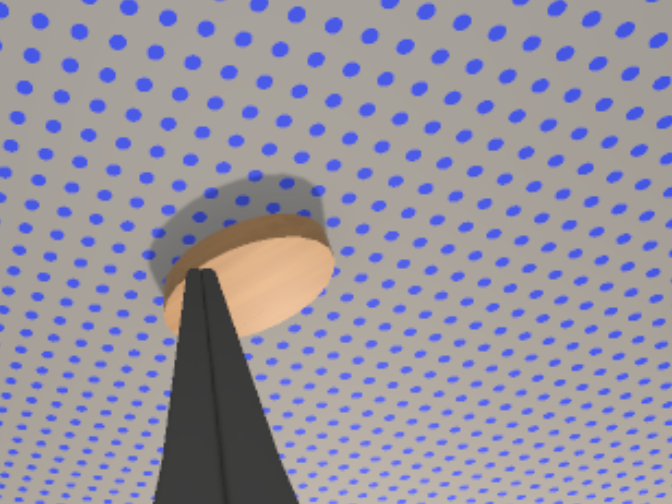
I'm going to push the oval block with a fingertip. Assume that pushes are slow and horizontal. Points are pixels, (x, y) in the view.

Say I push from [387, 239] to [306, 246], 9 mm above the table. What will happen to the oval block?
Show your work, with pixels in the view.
In the view, it goes mostly left.
The center of mass is at [244, 280]. Projected to the push's height, it's at [245, 284].
The push's line passes above the center of mass.
Pushing left, above the center of mass, turns it counterclockwise.
Answer: It slides, and turns counterclockwise by about 5° (seen from above).
